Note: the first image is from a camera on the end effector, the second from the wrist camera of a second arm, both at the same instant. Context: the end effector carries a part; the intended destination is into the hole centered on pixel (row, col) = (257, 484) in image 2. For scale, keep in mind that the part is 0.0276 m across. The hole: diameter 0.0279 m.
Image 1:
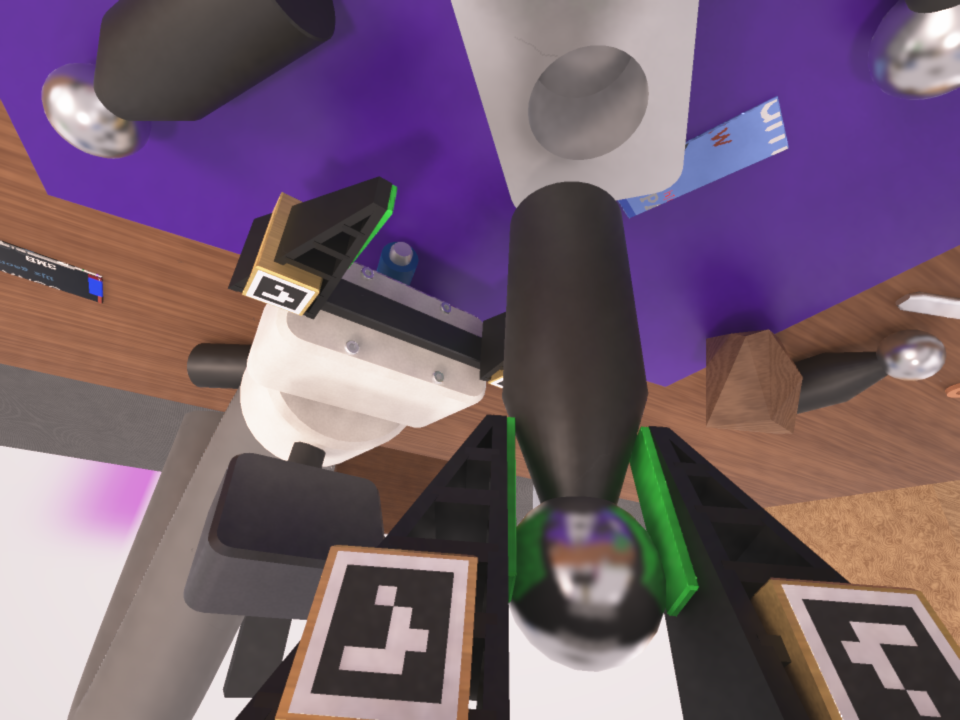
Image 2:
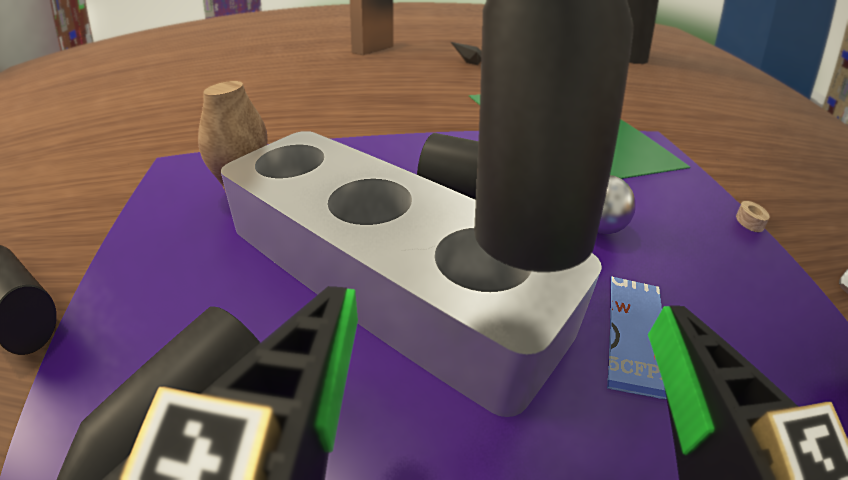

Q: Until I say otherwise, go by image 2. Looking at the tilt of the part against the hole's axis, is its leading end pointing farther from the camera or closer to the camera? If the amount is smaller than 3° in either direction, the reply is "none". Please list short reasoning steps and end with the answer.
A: If it were straight, the part would be seen about 54° from end-on
It's seen about 56° from end-on
Its back end leans 56 - 54 = 2° farther from the camera, so its leading end points closer to the camera
So: none
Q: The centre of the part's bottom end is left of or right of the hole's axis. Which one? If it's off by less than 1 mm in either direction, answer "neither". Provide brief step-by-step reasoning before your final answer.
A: Leading end at (534, 235), hole at (484, 257)
Gap along the axis ≈ 20.6 mm
Pushed straight in, it lands at (520, 299)
Its miss has a component of 43.1 px right
Scale that way ≈ 3.73 px/mm
Offset = 43.1 / 3.73 = 11.6 mm
So: right
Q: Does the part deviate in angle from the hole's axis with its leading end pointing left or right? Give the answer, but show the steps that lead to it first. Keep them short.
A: Leading end at (534, 235)
30 mm back along its center line: (550, 107)
If it were straight, that would be at (557, 110)
The difference has a component of 6.9 px left
At about 5.14 px/mm, that's 6.9 / 5.14 = 1.3 mm
Its back end leans asin(1.3 / 30) = 2° that way, so its leading end points right
So: right
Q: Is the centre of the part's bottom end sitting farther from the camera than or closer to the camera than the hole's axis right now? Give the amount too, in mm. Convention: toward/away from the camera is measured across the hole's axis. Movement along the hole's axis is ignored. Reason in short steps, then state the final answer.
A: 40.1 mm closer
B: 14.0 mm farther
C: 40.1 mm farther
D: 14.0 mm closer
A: Image 2: leading end at (534, 235), hole at (484, 257)
Image 1: leading end at (564, 227), hole at (586, 109)
Let g be the gap along the axis, d the offset away from image 2's camera, and s the offset to the right in image 2
s ≈ 11.5 mm
In image 2 it looks 6.4 mm out along the axis: 0.77 g + 0.64 d - 0.04 s = 6.4
In image 1 it looks -7.5 mm across the axis (right is positive): 0.9 d + 0.44 s = -7.5
Solving: g = 20.5 mm, d = -14.0 mm
So: D
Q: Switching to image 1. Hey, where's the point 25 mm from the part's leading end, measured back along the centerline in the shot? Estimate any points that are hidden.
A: (568, 305)
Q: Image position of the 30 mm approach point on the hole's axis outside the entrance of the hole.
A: (593, 197)
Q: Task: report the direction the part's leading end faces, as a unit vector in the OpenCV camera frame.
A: [0.07, -0.84, 0.53]
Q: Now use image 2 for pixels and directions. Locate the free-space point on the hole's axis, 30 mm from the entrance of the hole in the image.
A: (496, 162)
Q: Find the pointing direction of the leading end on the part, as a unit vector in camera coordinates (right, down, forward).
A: [0.02, 0.82, 0.58]
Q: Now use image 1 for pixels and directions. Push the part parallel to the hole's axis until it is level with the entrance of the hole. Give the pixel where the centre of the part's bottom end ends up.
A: (563, 172)
